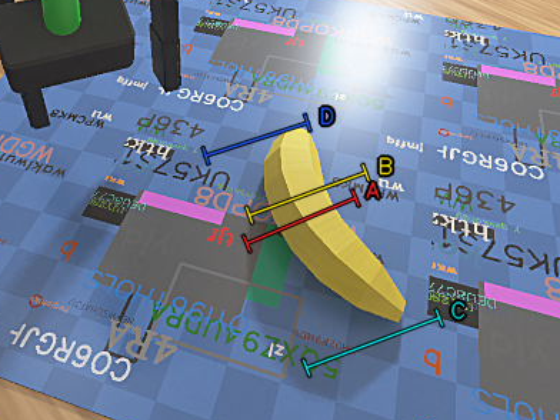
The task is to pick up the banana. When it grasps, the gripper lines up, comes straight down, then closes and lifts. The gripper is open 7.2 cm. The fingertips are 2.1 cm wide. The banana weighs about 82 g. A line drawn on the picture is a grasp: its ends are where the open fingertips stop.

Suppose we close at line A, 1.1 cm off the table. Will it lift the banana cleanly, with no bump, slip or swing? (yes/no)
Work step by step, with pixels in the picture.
Open fingertips: (246, 243) and (355, 198)
Way in: clear.
The fingers overlap it by 1.9 cm from their tips.
Width at the pads: 3.8 cm
Once gripped, the pads press on it about 5° from head-on.
Weight: about 82 g
Center of mass: (313, 210), 0.6 cm horizontally from the middle of where it's gripped
The pads can hold that.
Answer: yes
